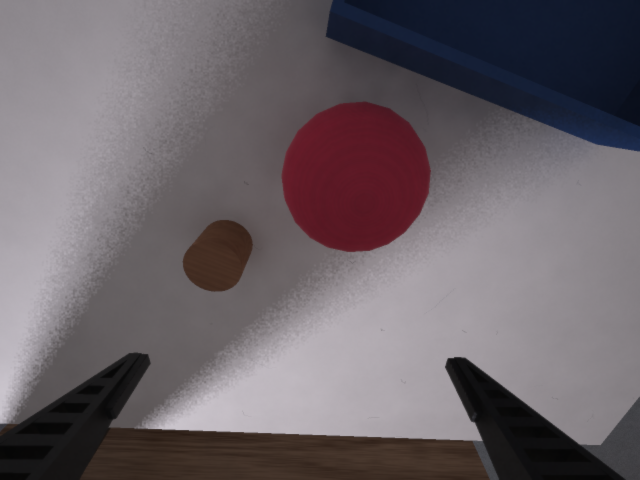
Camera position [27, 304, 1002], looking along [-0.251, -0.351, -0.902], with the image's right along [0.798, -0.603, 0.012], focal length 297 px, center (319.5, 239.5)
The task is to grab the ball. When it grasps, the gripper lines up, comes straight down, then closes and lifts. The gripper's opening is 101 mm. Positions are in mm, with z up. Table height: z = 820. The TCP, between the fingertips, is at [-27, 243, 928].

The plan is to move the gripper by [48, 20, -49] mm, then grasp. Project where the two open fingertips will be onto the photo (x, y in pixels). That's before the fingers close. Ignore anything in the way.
[245, 188] and [481, 195]

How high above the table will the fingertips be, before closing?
59 mm

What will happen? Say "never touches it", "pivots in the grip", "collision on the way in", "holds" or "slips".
slips
